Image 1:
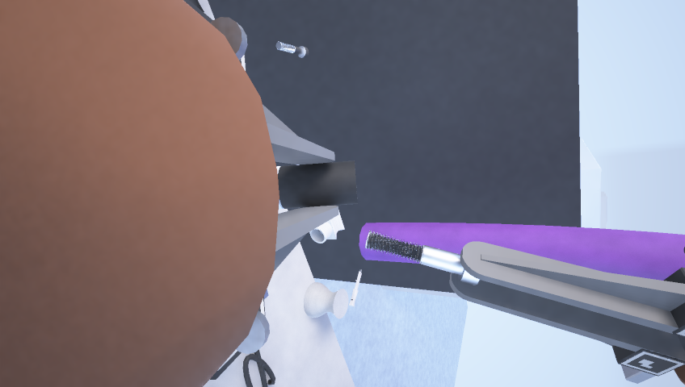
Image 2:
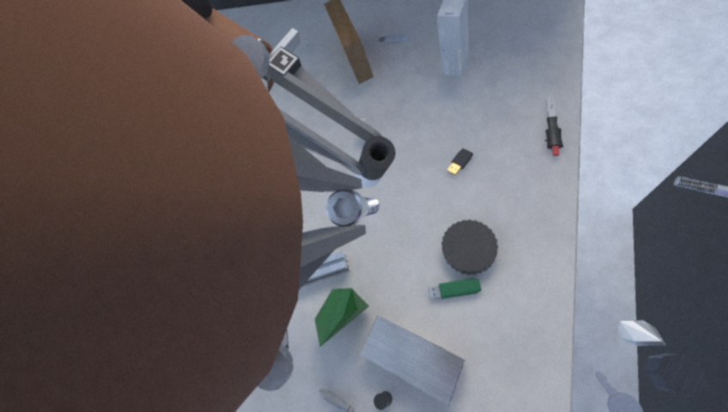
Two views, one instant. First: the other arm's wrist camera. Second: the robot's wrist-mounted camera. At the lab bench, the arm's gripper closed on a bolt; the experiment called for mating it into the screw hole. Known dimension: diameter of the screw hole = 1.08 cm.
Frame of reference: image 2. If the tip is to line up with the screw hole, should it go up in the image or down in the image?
up
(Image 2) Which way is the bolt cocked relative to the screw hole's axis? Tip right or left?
right
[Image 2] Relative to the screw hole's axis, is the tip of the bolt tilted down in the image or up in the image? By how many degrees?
up, 8°
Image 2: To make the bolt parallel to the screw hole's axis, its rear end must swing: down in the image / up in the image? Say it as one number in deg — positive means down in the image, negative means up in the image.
-8
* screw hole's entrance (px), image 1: [356, 182]
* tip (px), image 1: [367, 239]
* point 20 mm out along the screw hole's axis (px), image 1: [398, 179]
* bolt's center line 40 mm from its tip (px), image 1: [445, 260]
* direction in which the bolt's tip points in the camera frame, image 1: [-0.95, -0.23, 0.21]
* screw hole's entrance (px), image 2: [379, 152]
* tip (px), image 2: [371, 206]
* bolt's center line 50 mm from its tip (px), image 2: [347, 207]
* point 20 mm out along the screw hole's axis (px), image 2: [384, 141]
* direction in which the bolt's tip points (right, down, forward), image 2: [0.21, 0.00, 0.98]
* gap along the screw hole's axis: 4 mm
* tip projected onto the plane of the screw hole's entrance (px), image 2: [370, 206]
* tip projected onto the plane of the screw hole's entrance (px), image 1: [360, 239]
